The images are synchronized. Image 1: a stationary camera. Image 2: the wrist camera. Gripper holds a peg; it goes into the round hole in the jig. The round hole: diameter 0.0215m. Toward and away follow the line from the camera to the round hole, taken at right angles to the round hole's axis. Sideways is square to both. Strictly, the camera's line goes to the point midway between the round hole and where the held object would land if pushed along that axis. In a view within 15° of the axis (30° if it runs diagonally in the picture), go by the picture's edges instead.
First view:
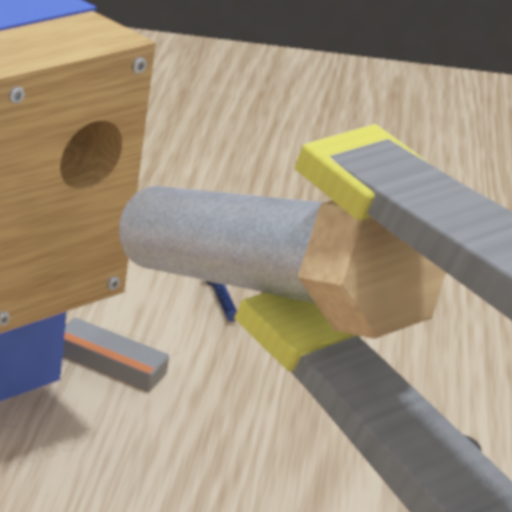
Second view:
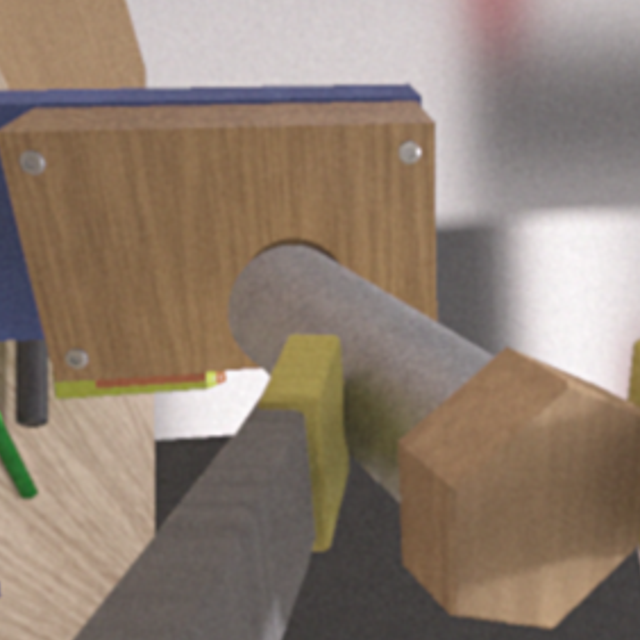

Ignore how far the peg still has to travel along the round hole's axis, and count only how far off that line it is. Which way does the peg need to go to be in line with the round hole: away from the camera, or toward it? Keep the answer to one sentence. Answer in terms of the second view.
It needs to go away from the camera.
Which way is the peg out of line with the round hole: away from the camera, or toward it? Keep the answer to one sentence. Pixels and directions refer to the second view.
It is out of line toward the camera.
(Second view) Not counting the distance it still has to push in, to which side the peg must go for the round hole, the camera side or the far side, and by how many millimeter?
To the far side, 9.9 mm.
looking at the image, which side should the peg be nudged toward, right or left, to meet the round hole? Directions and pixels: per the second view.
right
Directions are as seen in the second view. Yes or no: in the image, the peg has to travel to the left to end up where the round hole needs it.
No
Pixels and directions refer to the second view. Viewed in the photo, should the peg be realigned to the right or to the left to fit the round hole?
Right
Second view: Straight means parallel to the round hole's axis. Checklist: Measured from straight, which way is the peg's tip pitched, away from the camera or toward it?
The tip is pitched 3° away from the camera.
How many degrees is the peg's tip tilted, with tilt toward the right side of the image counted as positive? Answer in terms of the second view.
-22°
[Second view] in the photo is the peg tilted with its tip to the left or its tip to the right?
left
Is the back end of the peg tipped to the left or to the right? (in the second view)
right
